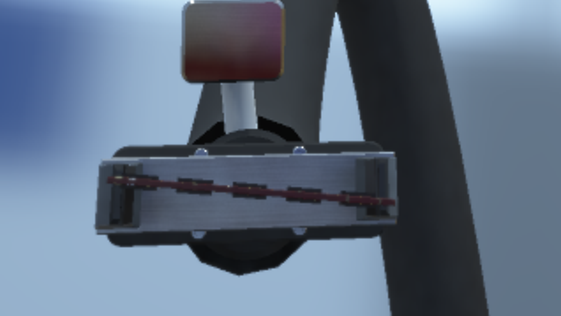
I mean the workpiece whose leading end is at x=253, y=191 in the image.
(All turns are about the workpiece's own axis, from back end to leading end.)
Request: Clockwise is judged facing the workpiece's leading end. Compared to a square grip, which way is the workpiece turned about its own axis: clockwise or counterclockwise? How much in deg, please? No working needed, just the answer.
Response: 6 deg clockwise

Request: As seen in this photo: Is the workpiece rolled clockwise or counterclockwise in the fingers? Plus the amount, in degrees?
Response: 6 deg clockwise

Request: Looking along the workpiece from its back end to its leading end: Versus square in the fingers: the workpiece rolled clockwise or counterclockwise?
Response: Counterclockwise
